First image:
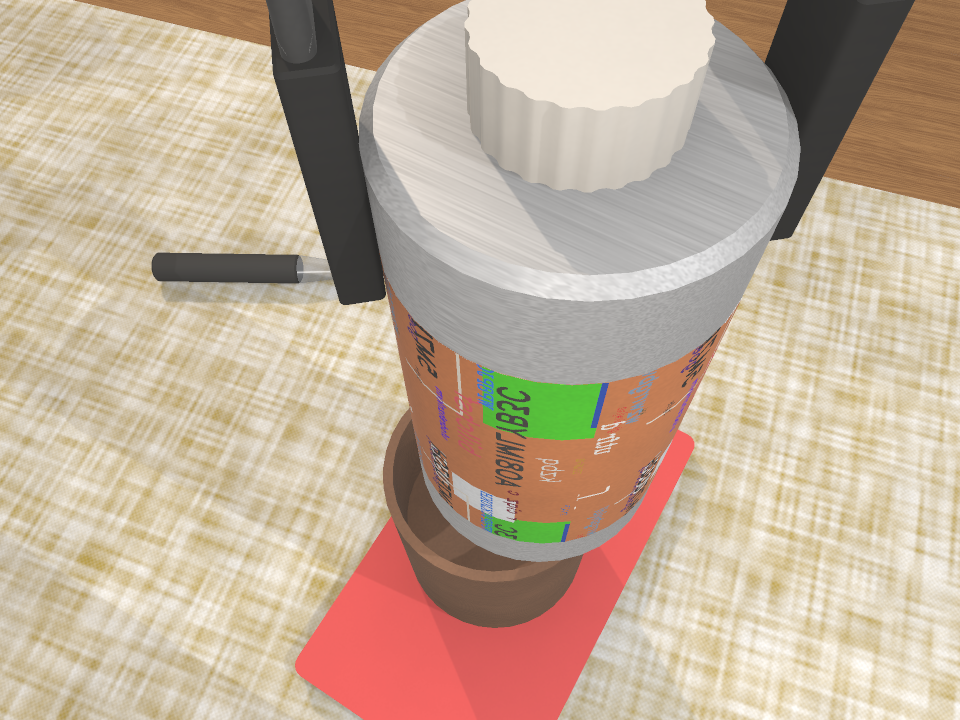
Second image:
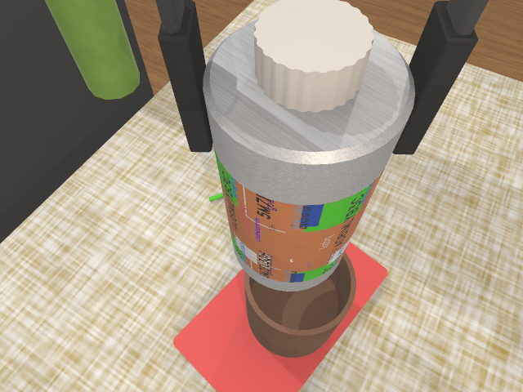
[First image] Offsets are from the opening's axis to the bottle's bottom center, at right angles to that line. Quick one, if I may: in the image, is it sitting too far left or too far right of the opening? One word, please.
right
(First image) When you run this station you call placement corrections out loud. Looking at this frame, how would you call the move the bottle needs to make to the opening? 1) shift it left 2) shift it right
1
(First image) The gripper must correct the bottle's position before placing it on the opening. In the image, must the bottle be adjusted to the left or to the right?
To the left
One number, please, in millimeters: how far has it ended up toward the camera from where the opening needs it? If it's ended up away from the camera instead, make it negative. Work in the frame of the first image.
+6.4 mm
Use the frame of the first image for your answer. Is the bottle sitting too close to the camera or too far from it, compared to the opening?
Too close
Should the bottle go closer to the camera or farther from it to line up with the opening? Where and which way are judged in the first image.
Farther
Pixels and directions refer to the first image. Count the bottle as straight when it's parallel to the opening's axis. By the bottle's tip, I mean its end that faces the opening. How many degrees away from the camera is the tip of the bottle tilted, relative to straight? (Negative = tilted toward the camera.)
-2°
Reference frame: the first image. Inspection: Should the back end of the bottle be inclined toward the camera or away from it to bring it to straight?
The back end should be inclined 2° toward the camera.
